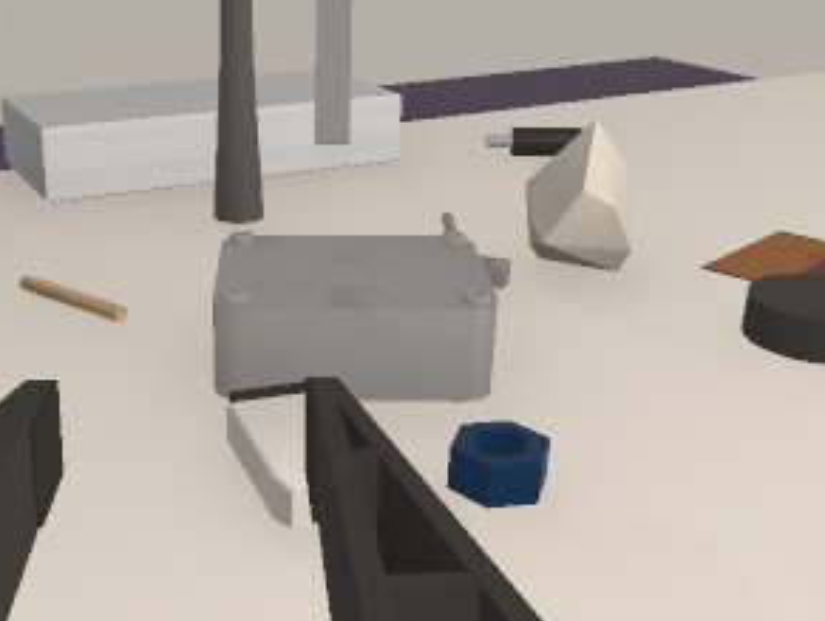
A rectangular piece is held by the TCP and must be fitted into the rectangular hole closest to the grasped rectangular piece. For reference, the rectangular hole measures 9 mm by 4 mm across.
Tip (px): (331, 144)
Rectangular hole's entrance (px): (348, 258)
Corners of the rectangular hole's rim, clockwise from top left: (330, 256), (364, 256), (365, 261), (331, 260)
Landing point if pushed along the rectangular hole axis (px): (329, 258)
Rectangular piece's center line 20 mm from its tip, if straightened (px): (333, 63)
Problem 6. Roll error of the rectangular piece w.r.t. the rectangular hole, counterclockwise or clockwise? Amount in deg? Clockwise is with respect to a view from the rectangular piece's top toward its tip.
Unclear from this view: probably between 33 degrees clockwise and 5 degrees counterclockwise. I'd look again from closer, or from another side.
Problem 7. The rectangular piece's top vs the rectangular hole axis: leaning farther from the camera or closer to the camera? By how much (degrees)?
11 degrees farther
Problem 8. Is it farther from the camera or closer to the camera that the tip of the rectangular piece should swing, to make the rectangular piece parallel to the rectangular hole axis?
Farther
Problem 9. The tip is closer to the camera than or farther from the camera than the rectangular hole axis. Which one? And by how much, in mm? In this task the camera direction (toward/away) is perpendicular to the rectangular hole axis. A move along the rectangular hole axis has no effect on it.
Can't tell exactly from this view: probably between 9 mm closer and 1 mm farther. A closer look or another angle would help.
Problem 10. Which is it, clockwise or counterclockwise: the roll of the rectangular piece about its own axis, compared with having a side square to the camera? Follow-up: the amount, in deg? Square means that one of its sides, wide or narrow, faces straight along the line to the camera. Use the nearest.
Can't tell exactly from this view: somewhere between 15 degrees clockwise and 23 degrees counterclockwise. I'd look again from closer, or from another side.
